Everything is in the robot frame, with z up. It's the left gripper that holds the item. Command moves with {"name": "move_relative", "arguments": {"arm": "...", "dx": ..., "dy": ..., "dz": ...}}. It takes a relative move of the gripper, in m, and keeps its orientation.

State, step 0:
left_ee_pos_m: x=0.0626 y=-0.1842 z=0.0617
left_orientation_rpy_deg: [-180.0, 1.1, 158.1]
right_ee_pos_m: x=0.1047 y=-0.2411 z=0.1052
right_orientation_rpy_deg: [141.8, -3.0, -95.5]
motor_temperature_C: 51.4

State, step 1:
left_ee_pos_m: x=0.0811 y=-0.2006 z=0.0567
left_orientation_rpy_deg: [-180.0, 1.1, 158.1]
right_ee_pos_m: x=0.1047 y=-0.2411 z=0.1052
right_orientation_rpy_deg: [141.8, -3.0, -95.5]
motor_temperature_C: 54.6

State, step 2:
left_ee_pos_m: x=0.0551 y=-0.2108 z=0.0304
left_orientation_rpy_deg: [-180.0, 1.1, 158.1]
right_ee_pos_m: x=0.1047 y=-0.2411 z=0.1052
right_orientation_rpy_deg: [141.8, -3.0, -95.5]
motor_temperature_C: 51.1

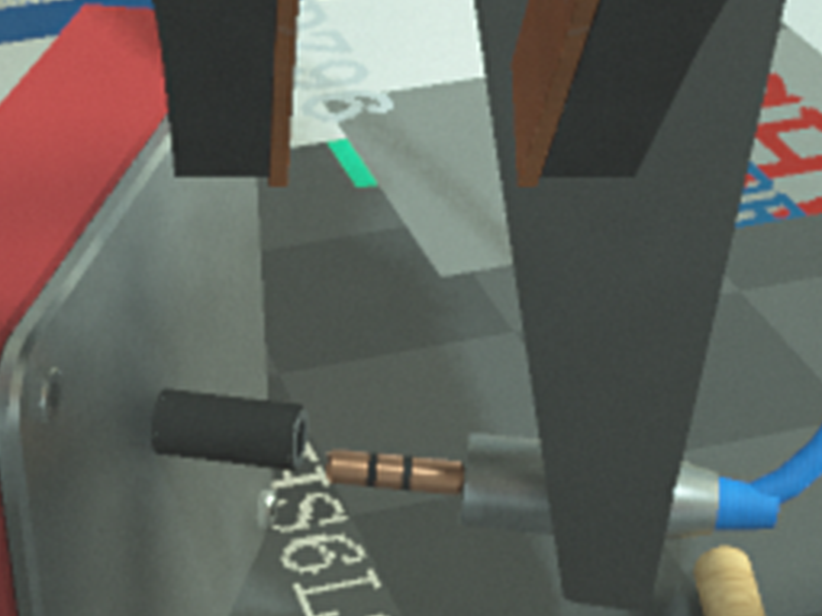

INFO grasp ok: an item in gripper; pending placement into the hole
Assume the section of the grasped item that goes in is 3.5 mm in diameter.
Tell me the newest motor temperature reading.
51.1 C
